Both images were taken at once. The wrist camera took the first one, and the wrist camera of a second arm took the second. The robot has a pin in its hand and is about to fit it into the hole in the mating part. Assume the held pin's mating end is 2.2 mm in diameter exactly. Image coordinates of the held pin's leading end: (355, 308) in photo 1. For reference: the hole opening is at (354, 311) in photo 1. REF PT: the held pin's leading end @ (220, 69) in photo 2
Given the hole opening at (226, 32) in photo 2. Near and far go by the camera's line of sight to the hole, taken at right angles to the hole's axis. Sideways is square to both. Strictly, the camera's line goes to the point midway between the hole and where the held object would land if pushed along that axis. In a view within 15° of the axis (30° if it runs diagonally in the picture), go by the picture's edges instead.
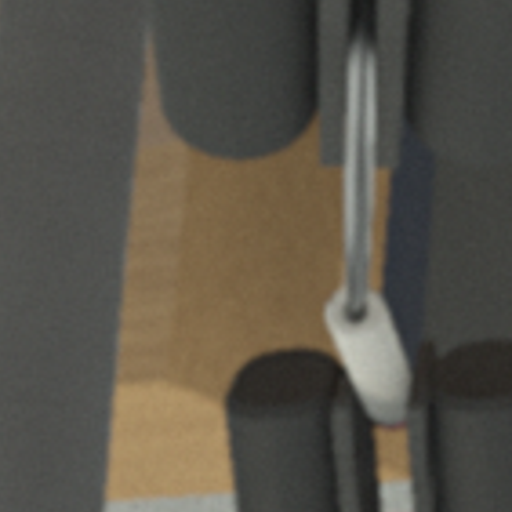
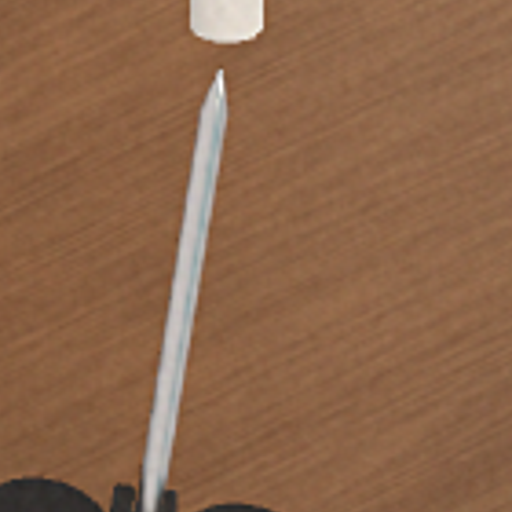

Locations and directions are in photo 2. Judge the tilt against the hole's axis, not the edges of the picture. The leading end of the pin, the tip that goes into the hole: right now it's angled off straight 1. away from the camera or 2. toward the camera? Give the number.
2
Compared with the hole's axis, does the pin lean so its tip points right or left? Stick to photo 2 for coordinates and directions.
Right
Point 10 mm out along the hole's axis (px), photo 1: (338, 270)
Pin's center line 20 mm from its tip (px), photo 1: (358, 201)
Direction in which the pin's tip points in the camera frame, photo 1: [0.01, 0.38, 0.92]
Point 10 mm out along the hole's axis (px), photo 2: (226, 161)
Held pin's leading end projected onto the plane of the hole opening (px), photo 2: (220, 35)
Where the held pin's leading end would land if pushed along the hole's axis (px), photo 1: (359, 318)
